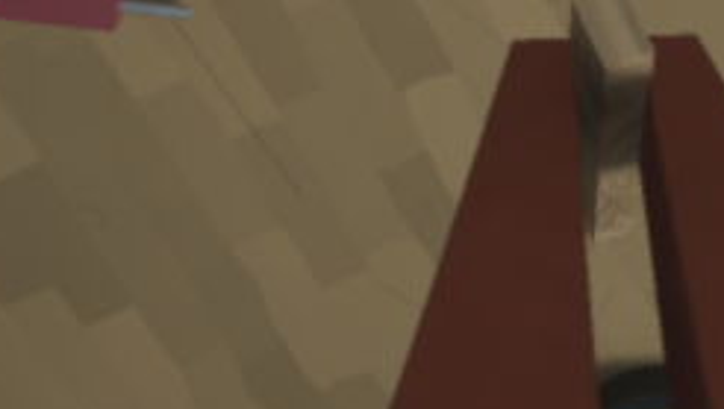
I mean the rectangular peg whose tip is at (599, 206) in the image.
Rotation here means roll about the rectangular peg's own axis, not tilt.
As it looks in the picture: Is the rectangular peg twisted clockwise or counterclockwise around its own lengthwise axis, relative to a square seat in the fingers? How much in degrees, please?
Counterclockwise, 22.1 degrees
